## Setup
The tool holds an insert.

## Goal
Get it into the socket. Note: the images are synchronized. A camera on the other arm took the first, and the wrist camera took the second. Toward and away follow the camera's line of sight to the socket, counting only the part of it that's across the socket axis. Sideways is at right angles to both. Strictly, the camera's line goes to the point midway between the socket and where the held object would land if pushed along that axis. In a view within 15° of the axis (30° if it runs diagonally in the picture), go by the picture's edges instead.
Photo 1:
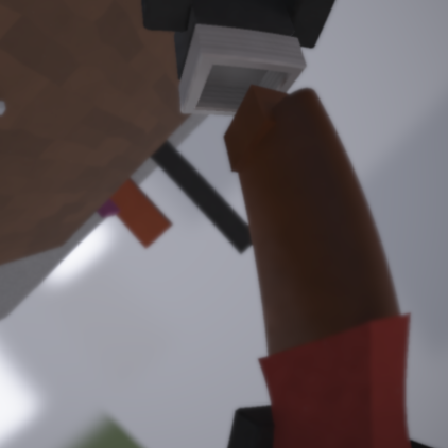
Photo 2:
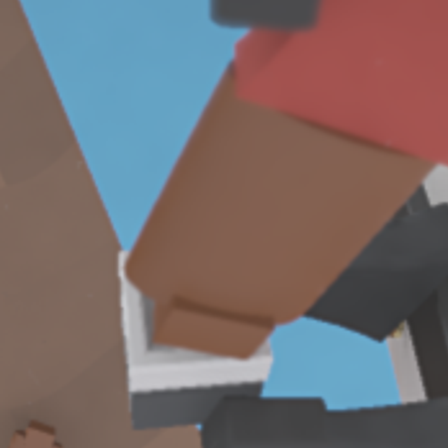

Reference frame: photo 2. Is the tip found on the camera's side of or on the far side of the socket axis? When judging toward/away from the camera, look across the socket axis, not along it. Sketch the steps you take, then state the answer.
Photo 2: tip at [199, 312], socket at [193, 302]
Photo 1: tip at [266, 116], socket at [240, 92]
Let g be the gap along the axis, d the offset away from photo 2's camera, and s the offset to the right in photo 2
s ≈ 1.0 mm
In photo 2 it looks -1.3 mm out along the axis: 0.52 g + 0.86 d - 0.01 s = -1.3
In photo 1 it looks 5.1 mm out along the axis: 0.85 g - 0.31 d - 0.43 s = 5.1
Solving: g = 4.9 mm, d = -4.5 mm
Answer: camera's side
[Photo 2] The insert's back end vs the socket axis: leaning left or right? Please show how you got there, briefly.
Tip at [199, 312]
50 mm back along its center line: [398, 34]
If it were straight, that would be at [236, 14]
The difference has a component of 168.5 px right
At about 11.67 px/mm, that's 168.5 / 11.67 = 14.4 mm
Its back end leans asin(14.4 / 50) = 17° that way, so its tip points left
Answer: right
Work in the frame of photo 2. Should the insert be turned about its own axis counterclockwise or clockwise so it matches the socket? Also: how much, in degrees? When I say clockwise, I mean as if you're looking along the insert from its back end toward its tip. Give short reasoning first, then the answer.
Across its tip, its midline runs from [155, 302] to [242, 321]
Matched to the socket, that would run from [155, 308] to [242, 315]
So it's rolled about 8° clockwise
Answer: counterclockwise, 8°
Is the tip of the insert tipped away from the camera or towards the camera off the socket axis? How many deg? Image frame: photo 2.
towards, 4°
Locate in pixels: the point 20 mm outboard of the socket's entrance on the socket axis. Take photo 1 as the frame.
[254, 194]
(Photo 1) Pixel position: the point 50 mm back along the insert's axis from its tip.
[333, 413]
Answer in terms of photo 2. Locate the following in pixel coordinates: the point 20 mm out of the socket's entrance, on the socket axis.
[202, 217]
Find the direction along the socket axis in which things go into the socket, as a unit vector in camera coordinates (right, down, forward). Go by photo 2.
[-0.07, 0.40, 0.91]
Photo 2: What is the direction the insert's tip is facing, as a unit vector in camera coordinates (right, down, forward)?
[-0.36, 0.41, 0.83]
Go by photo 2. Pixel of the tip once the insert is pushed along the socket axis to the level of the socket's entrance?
[197, 330]
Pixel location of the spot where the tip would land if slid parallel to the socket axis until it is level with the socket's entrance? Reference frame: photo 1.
[261, 94]
